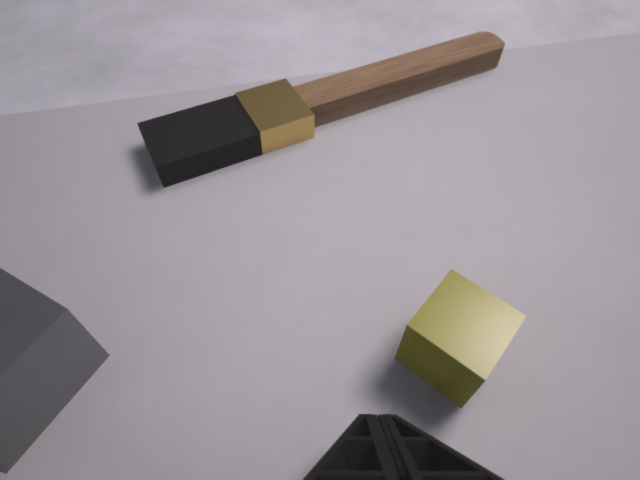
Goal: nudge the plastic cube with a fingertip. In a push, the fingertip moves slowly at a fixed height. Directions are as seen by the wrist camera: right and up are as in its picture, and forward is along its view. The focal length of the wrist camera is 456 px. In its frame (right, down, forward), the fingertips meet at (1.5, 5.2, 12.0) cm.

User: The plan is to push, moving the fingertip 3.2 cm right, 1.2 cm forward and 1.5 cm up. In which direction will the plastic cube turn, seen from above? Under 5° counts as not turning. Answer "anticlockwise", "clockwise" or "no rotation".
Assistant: anticlockwise

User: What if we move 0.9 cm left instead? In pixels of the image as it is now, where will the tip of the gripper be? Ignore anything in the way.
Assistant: (343, 435)
